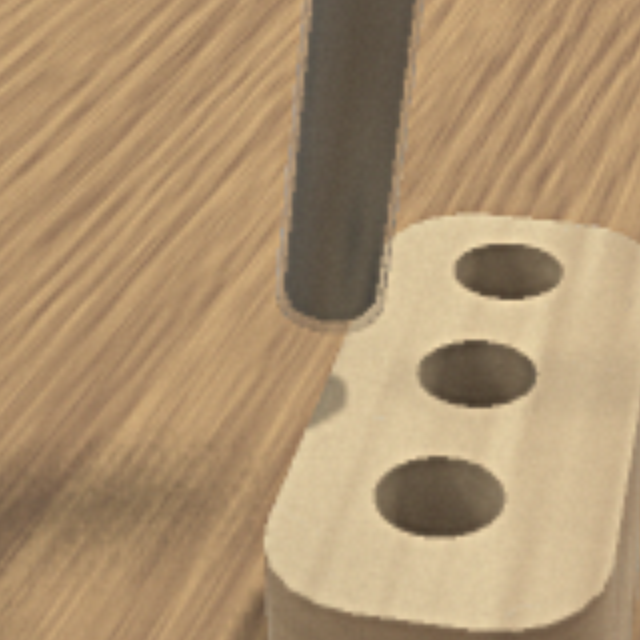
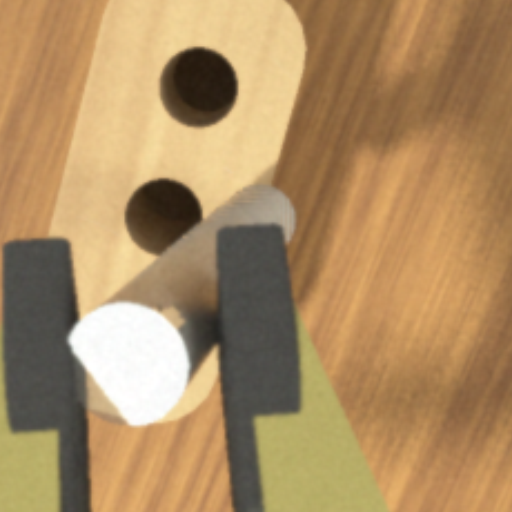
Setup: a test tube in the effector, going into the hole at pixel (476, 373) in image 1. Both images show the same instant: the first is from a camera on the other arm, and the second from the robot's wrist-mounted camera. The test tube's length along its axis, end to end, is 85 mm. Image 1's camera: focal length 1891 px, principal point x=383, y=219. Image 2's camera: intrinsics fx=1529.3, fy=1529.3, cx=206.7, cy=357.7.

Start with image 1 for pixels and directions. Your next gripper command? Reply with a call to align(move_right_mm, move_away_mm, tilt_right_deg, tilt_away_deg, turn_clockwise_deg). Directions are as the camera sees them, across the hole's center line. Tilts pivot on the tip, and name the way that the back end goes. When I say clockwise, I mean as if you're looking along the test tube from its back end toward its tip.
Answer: align(12.7, 1.6, -7, -1, 0)
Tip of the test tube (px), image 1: x=328, y=307
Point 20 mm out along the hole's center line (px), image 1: x=480, y=171
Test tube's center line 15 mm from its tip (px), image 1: x=346, y=150
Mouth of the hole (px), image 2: x=163, y=217
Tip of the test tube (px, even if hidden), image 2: x=259, y=219
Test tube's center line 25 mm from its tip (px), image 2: x=233, y=248
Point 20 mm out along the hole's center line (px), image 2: x=154, y=238
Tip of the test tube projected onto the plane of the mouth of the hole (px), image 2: x=259, y=212
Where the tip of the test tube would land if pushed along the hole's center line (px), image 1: x=330, y=383

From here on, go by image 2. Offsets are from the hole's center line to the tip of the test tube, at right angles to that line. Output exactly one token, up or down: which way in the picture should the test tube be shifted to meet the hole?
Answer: down

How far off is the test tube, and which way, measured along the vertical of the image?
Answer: 1 mm toward the top

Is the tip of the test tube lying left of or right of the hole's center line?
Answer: Right

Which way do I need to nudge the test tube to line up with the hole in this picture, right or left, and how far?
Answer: Left, 13 mm
